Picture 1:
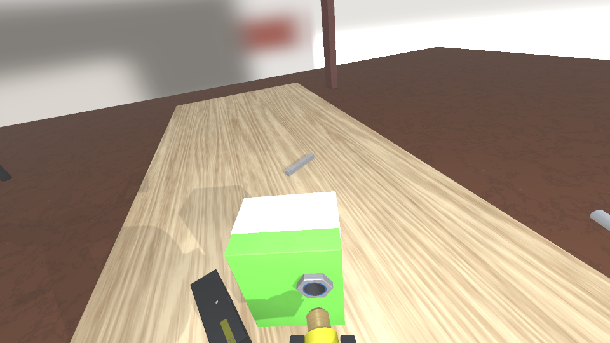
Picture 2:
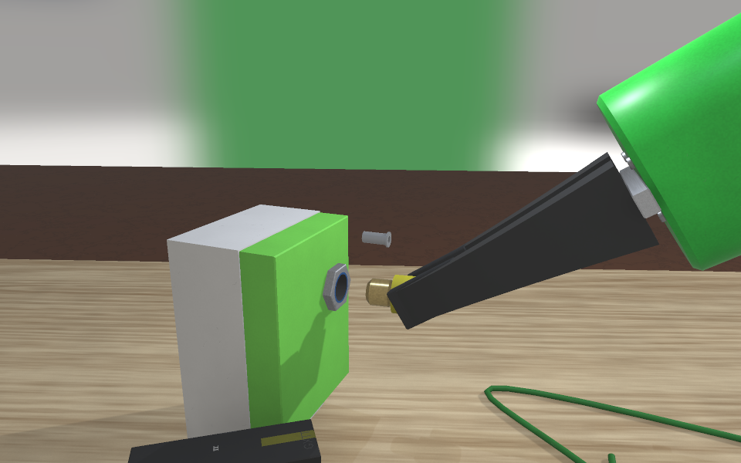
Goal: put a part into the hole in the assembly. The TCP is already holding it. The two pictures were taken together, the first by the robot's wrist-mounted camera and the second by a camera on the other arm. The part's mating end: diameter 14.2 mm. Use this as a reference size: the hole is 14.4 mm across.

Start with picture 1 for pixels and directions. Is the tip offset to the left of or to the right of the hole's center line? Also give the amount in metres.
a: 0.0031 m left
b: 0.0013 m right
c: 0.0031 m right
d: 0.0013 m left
b

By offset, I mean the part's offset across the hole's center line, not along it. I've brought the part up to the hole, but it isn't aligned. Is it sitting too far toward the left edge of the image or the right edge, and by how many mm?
The right edge, 1.3 mm

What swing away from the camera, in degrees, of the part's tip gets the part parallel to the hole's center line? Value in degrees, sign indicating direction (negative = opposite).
-1

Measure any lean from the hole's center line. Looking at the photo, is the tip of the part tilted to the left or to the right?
To the left.

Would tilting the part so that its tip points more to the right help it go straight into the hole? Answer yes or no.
yes
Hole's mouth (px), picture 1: [314, 289]
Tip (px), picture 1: [316, 311]
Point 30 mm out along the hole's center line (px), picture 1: [314, 338]
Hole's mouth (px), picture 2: [341, 287]
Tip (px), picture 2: [368, 291]
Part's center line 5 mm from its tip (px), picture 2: [377, 292]
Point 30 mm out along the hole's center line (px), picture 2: [394, 296]
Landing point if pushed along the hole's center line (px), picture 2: [342, 287]
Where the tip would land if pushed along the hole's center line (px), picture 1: [316, 289]

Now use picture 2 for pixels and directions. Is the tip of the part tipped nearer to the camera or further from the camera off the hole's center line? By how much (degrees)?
7 deg nearer

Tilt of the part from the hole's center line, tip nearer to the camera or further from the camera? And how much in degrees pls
7 deg nearer
